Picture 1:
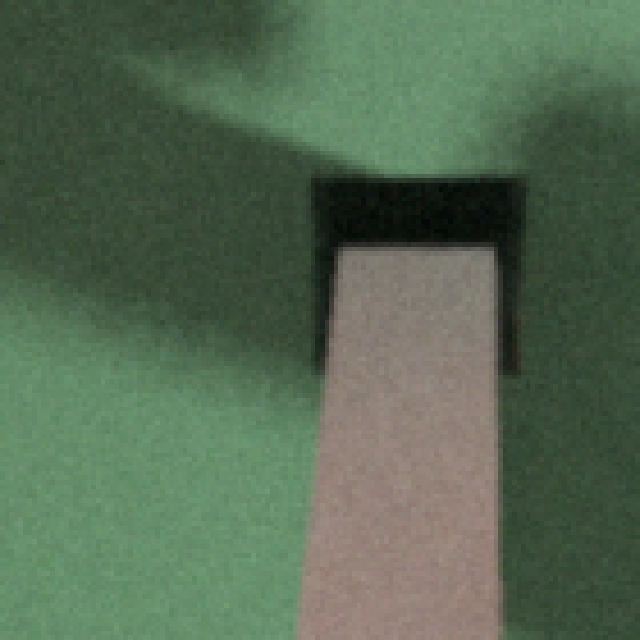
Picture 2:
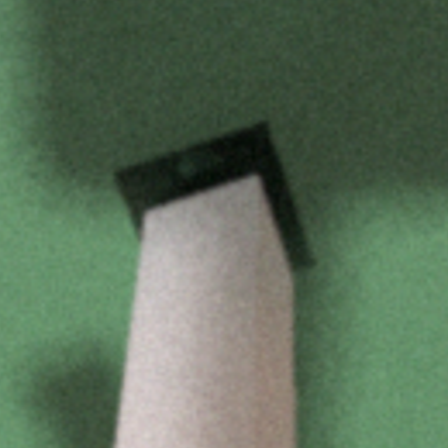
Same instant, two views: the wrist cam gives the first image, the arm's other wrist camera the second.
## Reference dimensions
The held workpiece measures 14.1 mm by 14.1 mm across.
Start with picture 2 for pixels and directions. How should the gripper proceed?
It's lined up and straight, so push it straight in.
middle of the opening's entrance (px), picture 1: (417, 278)
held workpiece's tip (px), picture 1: (416, 321)
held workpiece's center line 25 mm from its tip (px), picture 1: (409, 449)
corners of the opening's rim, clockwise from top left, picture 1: (311, 175), (527, 175), (518, 376), (314, 374)
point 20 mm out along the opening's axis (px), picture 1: (414, 371)
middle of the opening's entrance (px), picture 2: (215, 219)
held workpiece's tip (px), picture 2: (220, 245)
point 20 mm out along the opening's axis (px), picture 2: (209, 295)
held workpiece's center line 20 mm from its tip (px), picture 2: (215, 326)
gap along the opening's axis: 7.6 mm
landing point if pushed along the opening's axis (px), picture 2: (222, 217)
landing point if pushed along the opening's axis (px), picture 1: (417, 287)
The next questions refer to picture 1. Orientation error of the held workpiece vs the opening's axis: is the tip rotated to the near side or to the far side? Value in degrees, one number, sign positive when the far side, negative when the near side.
0
